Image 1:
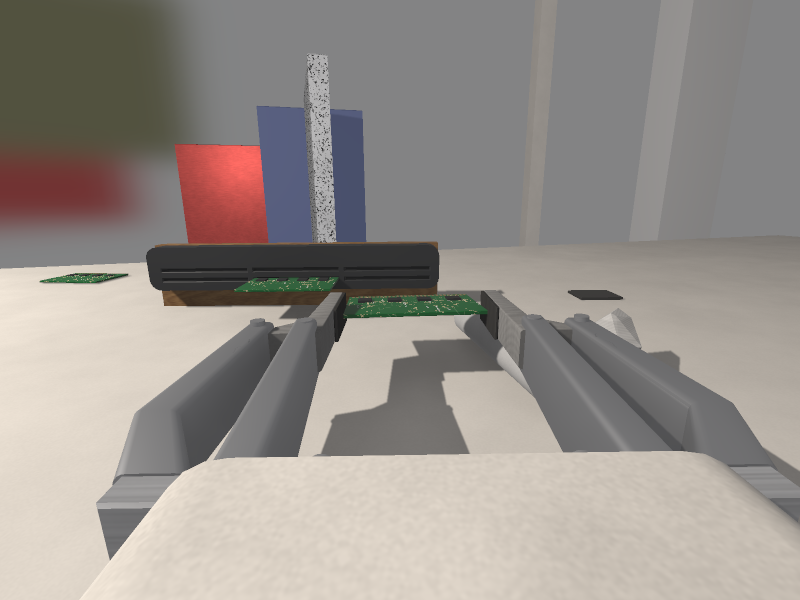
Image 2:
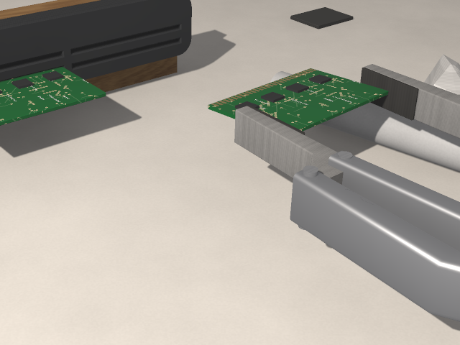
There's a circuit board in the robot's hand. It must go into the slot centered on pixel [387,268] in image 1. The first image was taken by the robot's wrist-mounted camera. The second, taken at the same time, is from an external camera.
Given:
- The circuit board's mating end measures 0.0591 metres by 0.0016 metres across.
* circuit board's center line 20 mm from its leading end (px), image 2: (299, 99)
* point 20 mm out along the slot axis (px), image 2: (154, 51)
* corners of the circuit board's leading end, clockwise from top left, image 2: (209, 104), (308, 68), (308, 72), (209, 108)
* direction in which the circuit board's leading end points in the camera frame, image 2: [-0.69, -0.31, 0.65]
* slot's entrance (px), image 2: (128, 38)
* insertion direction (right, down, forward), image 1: [-0.01, -0.24, 0.97]
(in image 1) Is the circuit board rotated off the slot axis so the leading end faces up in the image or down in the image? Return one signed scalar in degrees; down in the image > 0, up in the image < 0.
4
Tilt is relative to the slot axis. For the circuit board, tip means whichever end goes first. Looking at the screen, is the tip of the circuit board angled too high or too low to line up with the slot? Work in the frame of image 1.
Too low
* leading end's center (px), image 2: (261, 87)
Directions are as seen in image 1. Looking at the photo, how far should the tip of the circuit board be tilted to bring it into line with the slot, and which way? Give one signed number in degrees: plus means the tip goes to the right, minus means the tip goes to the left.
3°
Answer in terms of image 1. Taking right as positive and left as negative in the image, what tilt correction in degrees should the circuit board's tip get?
3°
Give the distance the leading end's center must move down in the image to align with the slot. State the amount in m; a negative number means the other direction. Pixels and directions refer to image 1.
-0.001
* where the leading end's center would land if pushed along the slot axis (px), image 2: (151, 35)
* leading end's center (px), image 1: (408, 296)
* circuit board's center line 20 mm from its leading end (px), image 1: (411, 304)
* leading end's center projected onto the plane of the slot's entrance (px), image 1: (405, 269)
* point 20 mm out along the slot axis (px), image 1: (386, 274)
